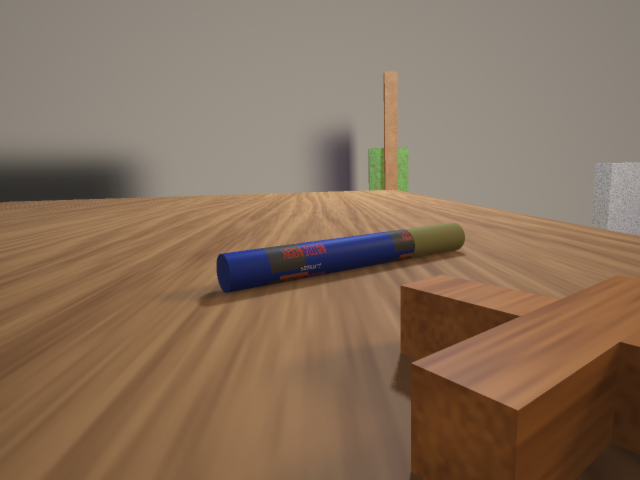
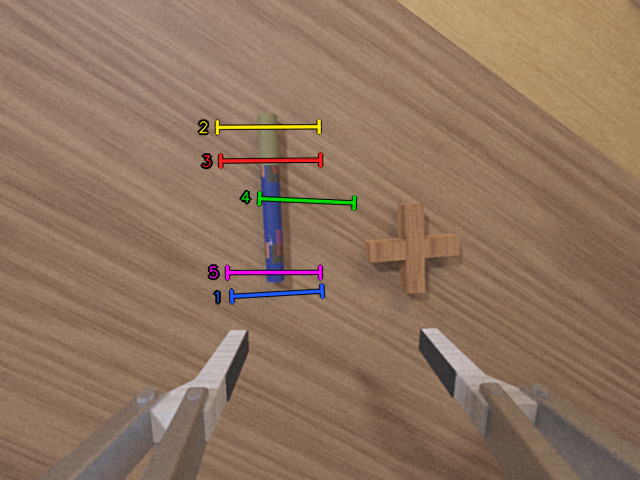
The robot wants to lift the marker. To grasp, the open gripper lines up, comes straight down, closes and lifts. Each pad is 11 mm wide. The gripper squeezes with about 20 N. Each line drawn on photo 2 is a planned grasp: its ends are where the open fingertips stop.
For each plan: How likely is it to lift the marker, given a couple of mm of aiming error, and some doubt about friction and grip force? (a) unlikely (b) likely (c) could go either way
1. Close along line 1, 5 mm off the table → a
